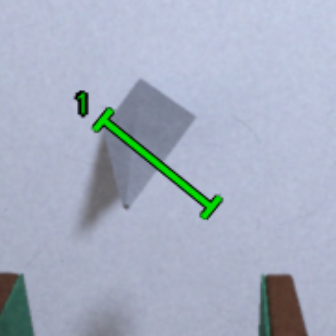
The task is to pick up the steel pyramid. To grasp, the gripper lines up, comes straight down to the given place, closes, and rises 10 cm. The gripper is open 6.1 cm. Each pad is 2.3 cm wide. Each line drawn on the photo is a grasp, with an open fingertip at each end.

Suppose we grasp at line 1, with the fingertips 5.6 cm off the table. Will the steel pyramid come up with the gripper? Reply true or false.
true
